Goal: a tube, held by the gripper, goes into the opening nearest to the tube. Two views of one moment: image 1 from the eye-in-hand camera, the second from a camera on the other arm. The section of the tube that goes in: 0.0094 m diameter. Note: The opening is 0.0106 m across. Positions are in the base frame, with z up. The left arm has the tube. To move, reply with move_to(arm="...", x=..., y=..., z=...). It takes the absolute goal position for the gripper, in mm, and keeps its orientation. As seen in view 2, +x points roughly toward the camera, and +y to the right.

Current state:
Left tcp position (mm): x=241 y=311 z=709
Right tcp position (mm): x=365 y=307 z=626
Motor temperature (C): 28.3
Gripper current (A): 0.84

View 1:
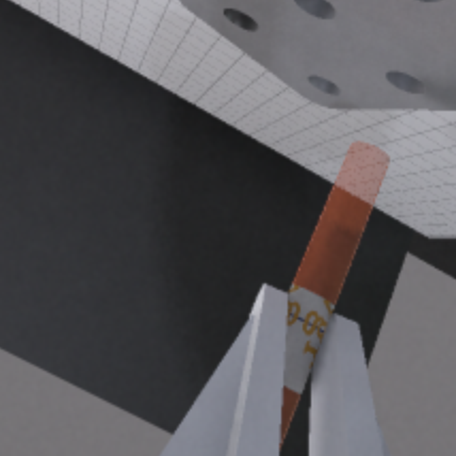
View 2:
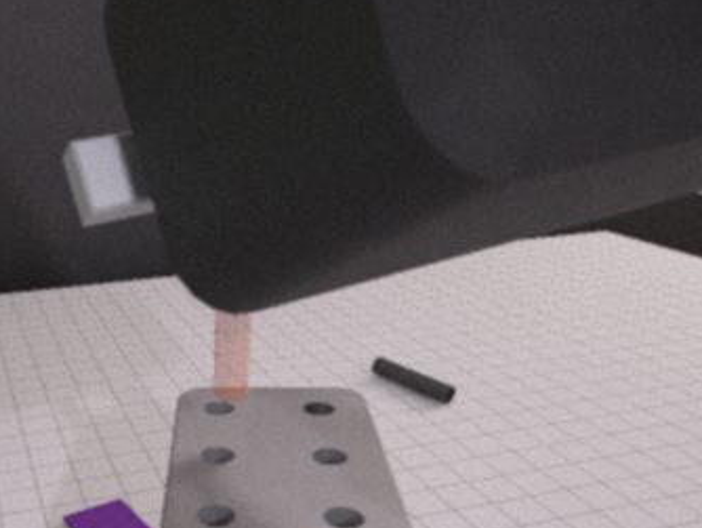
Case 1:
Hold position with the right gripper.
move_to(arm="right", x=365, y=307, z=626)
